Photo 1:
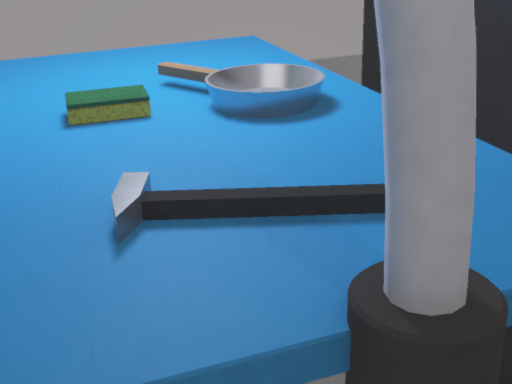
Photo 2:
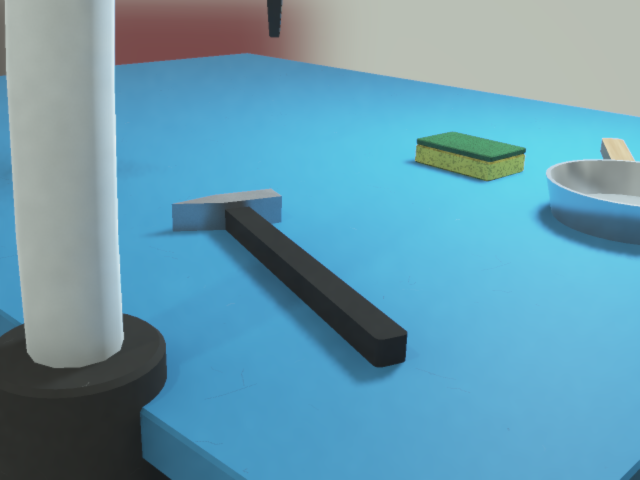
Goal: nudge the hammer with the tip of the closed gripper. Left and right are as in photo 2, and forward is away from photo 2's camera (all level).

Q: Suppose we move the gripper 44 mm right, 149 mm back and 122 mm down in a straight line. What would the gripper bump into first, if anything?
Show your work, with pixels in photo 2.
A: Path of the gripper's tip: (274, 37) to (316, 205)
Height above the table: 131 mm to 9 mm
Nothing is in the way.
Answer: Nothing
